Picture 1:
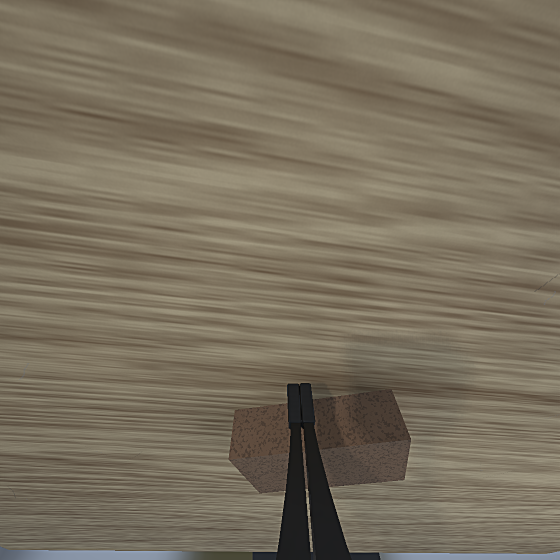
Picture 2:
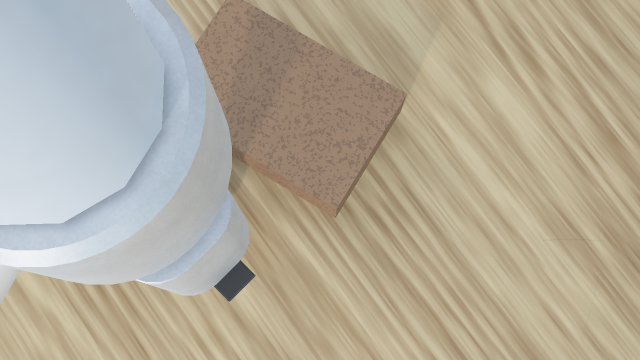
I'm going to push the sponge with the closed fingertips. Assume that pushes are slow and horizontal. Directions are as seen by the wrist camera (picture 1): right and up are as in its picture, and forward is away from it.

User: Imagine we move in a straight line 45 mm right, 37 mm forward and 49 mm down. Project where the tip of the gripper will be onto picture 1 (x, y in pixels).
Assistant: (365, 440)

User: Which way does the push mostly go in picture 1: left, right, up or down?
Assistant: right

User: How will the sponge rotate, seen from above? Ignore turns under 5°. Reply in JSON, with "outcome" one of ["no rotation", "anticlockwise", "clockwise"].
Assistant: {"outcome": "clockwise"}

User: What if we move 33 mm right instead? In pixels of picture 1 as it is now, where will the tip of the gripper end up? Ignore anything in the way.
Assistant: (367, 387)

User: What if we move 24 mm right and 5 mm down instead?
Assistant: (348, 396)

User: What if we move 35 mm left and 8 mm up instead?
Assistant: (226, 370)

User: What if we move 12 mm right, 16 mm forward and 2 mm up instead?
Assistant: (318, 370)
